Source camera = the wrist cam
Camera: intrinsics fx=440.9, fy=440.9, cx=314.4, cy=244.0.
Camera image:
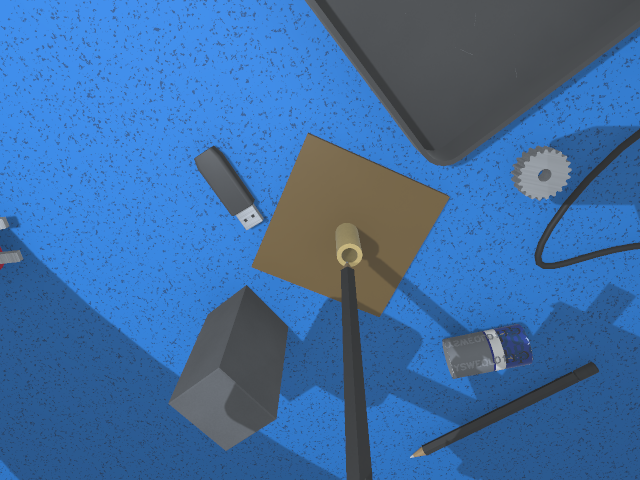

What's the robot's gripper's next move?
Move the grasped pencil 1.8 mm right and 2.8 mm towards the camera. Then guide it straight in.
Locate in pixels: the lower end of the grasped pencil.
(346, 262)
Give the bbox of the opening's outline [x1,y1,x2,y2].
[341, 248, 357, 262]
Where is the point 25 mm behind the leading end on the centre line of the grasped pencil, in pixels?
(348, 284)
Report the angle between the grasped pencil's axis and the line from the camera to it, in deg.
26
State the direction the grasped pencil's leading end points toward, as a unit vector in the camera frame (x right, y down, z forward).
[0.04, -0.41, 0.91]
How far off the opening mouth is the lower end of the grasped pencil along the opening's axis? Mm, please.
2.3 mm
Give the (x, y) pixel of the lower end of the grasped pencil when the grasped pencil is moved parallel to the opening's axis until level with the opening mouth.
(346, 260)
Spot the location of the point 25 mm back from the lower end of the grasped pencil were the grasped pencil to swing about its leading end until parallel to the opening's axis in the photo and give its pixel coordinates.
(349, 284)
